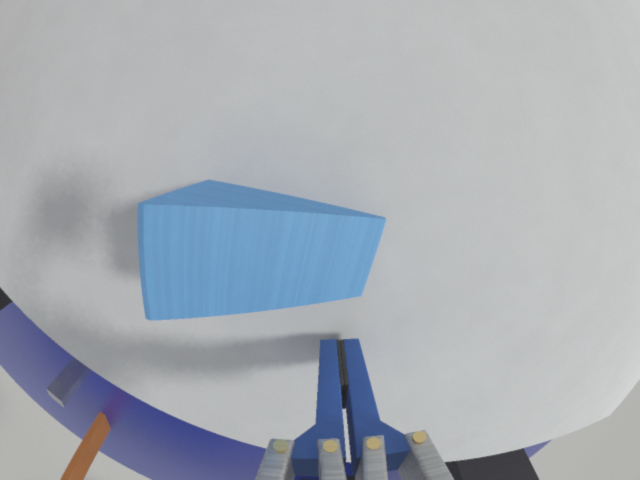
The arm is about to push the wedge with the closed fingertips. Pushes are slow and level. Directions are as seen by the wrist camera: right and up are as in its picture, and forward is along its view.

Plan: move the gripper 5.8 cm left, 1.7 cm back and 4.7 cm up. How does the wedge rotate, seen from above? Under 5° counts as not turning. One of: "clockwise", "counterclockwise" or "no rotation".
clockwise
